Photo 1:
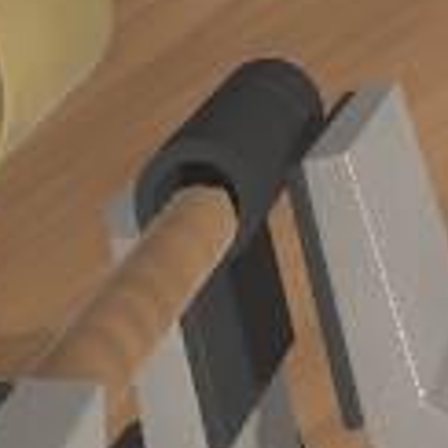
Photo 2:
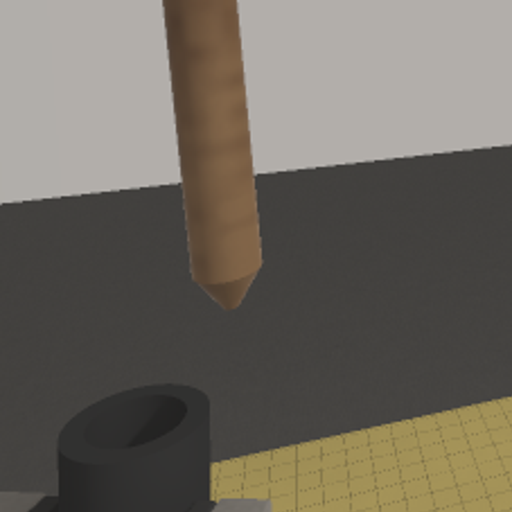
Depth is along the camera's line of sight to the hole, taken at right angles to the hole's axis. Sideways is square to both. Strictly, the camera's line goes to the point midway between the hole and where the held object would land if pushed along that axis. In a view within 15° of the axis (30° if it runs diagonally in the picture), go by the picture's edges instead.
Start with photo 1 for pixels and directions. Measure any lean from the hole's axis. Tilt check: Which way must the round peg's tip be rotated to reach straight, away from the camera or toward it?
The tip must be rotated 5° away from the camera.
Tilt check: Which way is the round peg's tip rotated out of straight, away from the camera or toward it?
The tip is rotated 5° toward the camera.
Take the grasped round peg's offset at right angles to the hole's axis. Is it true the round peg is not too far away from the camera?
Yes
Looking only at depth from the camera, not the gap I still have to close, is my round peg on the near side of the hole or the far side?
It's on the near side.
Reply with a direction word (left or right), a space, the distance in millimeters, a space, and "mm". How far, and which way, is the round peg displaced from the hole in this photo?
right 1.5 mm
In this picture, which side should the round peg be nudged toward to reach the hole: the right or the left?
It should be nudged toward the left.
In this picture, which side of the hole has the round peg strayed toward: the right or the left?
It has strayed toward the right.
